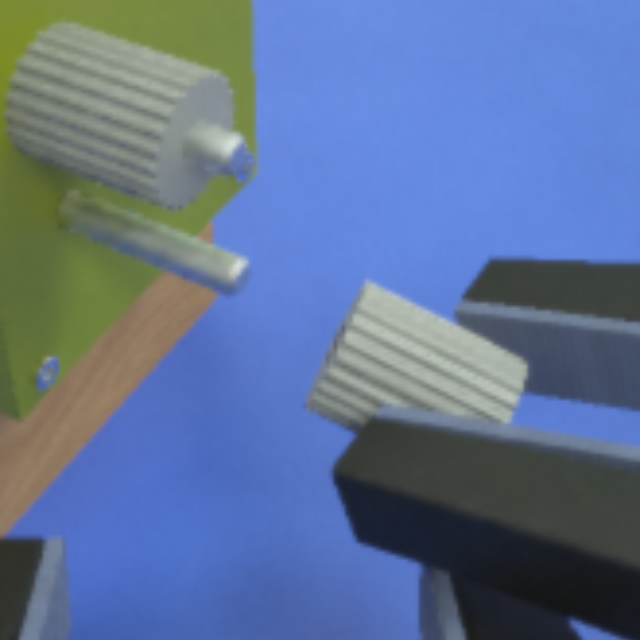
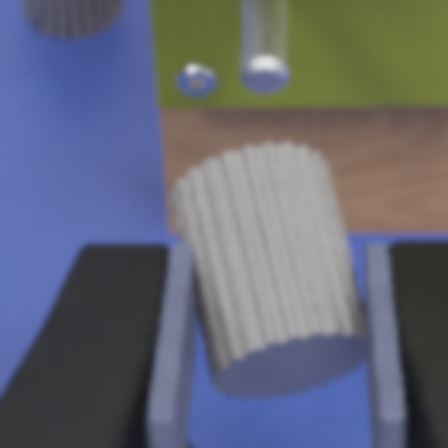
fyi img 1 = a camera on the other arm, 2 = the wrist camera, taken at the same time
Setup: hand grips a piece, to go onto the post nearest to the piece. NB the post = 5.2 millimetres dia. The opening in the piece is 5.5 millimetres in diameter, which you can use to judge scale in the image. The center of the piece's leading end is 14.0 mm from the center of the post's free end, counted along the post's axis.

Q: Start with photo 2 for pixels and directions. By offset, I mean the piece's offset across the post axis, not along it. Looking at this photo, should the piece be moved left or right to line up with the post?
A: It should be moved right.

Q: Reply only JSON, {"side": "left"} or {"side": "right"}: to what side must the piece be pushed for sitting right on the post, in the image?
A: {"side": "right"}

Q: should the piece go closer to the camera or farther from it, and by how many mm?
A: closer to the camera, 3 mm

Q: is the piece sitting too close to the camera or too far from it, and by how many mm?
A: too far from the camera, 3 mm

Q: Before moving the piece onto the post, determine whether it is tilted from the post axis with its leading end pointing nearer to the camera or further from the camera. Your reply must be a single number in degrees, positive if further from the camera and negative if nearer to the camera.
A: -20

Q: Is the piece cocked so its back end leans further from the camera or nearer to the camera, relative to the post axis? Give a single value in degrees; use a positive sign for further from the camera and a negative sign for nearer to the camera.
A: 20

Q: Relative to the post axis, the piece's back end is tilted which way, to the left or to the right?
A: right

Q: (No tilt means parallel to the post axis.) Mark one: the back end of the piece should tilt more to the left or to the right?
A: left
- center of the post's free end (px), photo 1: [242, 279]
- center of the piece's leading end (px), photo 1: [335, 344]
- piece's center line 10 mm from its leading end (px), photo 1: [410, 381]
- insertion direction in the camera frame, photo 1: [-0.85, -0.40, 0.35]
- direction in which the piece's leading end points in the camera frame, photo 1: [-0.90, -0.44, -0.06]
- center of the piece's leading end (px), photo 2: [249, 182]
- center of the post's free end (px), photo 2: [265, 80]
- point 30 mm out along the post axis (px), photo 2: [262, 274]
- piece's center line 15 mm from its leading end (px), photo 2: [280, 310]
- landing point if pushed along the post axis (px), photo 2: [251, 97]
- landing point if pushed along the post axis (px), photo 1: [236, 302]

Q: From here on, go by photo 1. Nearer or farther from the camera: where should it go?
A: nearer

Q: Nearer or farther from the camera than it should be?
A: farther

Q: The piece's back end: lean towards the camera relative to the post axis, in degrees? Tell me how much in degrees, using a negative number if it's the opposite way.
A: -24

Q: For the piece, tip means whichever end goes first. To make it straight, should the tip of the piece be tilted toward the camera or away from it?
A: The tip should be tilted 24° away from the camera.
